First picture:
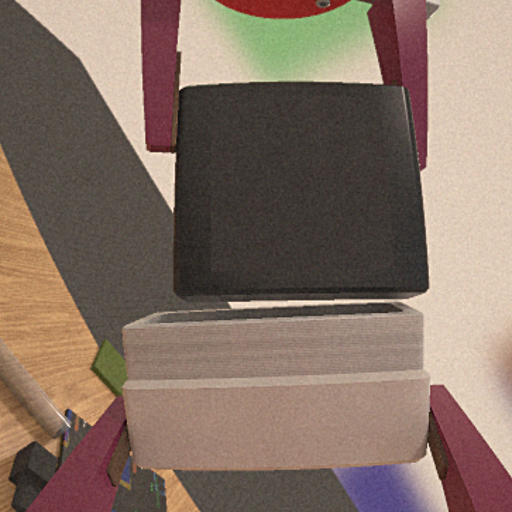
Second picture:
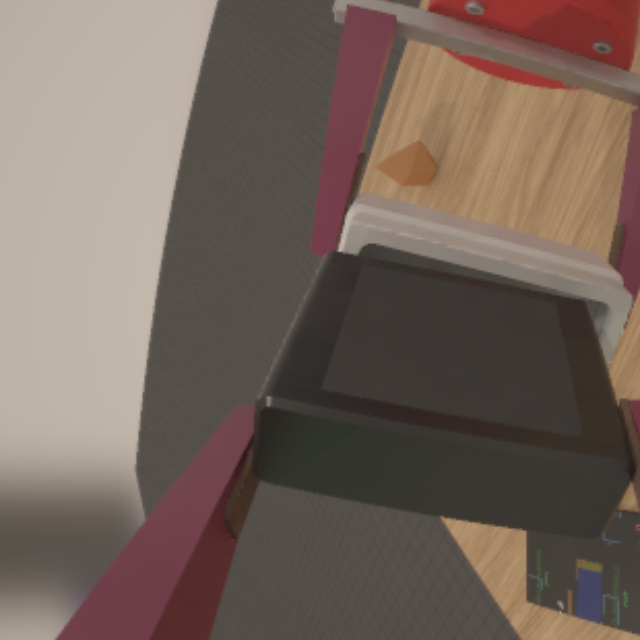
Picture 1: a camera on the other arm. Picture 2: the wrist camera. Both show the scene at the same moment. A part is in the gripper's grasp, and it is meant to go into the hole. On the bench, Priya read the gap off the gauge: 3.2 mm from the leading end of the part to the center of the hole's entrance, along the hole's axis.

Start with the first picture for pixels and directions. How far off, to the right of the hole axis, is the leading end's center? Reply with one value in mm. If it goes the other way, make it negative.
6.9
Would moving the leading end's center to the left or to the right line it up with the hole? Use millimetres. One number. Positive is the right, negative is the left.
-6.9
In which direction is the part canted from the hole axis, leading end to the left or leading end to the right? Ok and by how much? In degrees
left, 2°
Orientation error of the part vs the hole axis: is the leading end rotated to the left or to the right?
left
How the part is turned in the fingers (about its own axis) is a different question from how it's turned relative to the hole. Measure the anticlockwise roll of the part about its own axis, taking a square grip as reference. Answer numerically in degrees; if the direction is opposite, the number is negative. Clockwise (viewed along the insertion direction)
-14
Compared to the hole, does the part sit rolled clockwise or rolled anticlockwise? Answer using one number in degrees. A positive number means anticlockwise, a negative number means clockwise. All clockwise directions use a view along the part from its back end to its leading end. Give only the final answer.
4
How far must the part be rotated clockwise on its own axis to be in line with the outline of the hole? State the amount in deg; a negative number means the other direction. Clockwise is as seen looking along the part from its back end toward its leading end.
4
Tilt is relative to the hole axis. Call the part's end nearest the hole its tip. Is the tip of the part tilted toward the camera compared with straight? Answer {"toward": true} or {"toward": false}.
{"toward": true}
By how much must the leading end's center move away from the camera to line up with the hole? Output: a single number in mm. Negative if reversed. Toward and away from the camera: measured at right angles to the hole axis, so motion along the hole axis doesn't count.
0.6
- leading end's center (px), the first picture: (301, 297)
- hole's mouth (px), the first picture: (272, 312)
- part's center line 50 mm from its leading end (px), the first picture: (294, 104)
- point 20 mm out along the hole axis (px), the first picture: (267, 226)
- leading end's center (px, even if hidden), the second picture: (452, 309)
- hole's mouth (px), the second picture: (481, 313)
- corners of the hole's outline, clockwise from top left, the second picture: (360, 240), (617, 306), (589, 380), (341, 321)
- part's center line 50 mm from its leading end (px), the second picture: (441, 470)
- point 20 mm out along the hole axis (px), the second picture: (490, 347)
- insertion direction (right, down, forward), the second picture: [0.01, -0.32, 0.95]
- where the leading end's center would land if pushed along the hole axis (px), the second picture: (451, 304)
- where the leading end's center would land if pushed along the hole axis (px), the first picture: (302, 311)
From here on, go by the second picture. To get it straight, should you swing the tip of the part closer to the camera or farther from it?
farther
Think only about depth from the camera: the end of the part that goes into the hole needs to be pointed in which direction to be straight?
Away from the camera
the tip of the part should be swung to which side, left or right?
left
